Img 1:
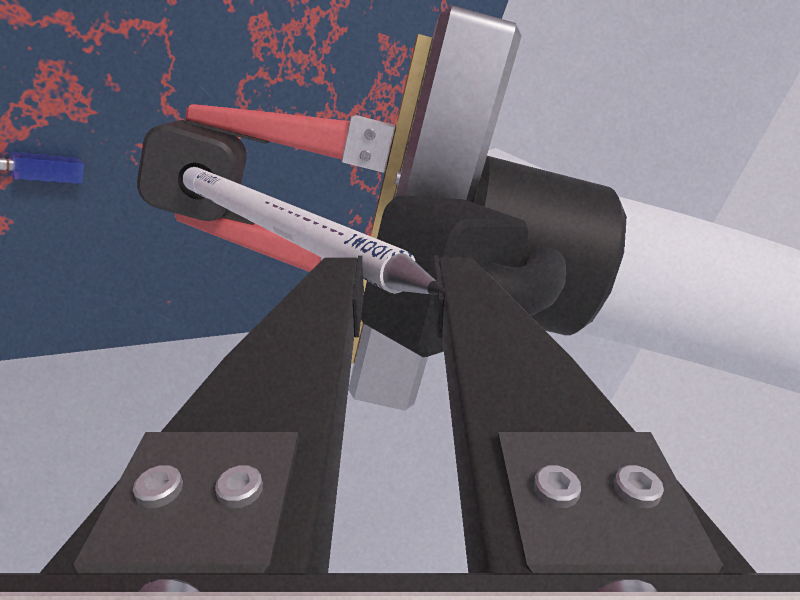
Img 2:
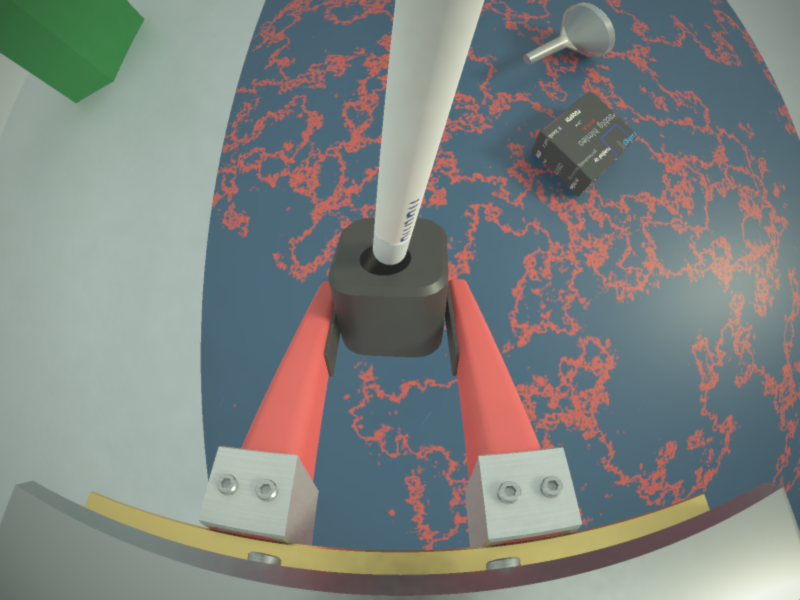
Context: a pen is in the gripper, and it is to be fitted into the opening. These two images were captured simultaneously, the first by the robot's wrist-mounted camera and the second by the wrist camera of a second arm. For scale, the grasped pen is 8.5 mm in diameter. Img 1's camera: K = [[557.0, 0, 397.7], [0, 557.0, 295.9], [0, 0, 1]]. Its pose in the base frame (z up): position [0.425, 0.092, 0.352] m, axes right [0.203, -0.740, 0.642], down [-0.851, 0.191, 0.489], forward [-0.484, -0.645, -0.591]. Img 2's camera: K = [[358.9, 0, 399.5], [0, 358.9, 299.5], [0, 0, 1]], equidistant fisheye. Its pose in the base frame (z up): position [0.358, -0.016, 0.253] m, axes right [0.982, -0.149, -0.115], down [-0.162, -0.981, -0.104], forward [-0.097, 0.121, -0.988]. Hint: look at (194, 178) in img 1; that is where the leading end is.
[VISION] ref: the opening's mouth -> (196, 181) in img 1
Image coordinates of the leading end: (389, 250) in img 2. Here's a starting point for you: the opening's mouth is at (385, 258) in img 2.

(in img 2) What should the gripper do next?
Swing the pen's back end 5.1° left and 29.7° away from the camera, pivoting on its leading end. Then slide it straight in.
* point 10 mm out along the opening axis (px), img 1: (190, 186)
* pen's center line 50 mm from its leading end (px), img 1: (245, 202)
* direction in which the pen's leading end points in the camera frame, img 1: [-0.58, -0.30, 0.76]
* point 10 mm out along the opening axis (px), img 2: (383, 226)
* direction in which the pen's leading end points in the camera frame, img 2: [-0.10, 0.25, 0.96]
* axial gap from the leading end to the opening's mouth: 2.0 mm
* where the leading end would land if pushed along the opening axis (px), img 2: (389, 256)
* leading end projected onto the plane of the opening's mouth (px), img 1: (195, 177)
